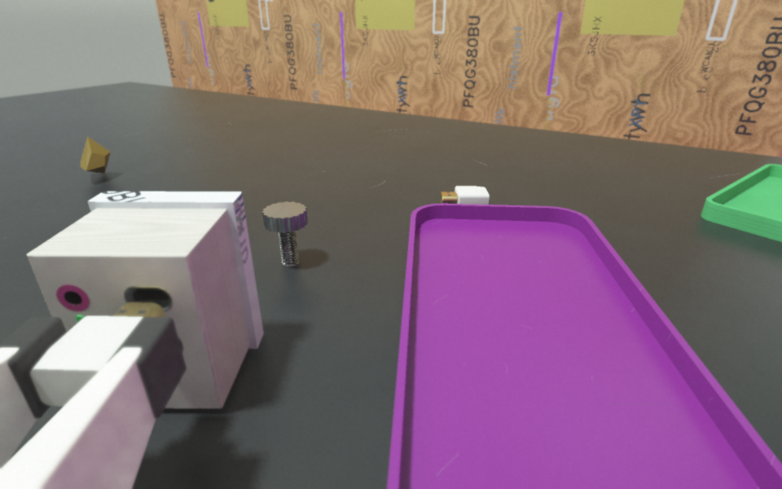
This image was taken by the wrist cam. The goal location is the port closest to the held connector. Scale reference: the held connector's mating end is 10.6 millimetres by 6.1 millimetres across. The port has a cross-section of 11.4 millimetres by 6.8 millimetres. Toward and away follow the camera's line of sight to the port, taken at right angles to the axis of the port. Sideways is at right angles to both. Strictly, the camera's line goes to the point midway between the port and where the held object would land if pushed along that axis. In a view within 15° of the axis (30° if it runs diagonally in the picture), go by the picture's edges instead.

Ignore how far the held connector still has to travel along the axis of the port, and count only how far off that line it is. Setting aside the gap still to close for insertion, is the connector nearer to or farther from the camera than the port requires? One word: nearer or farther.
farther
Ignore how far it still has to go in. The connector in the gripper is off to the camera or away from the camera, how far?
Away from the camera, 1.7 mm.
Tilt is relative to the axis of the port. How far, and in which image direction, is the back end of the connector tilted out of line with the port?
2° to the left
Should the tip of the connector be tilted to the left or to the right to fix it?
The tip should be tilted to the left.
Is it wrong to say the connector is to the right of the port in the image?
No
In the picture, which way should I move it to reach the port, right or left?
left
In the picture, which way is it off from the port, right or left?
right
